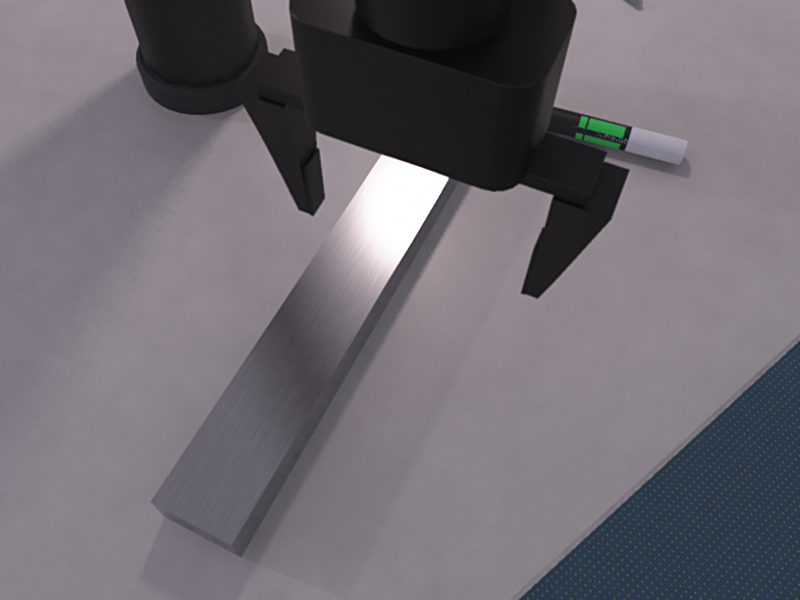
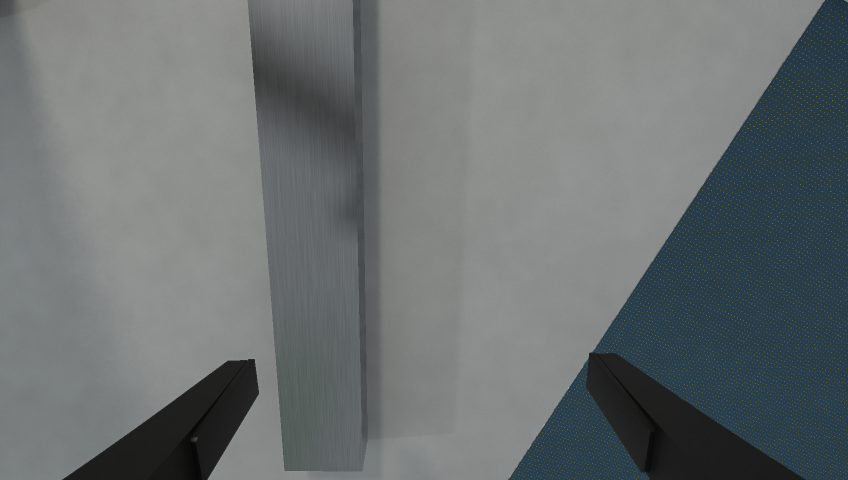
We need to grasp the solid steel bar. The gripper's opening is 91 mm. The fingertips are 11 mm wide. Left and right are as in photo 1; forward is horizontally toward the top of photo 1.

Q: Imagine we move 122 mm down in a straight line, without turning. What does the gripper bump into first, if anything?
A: The solid steel bar
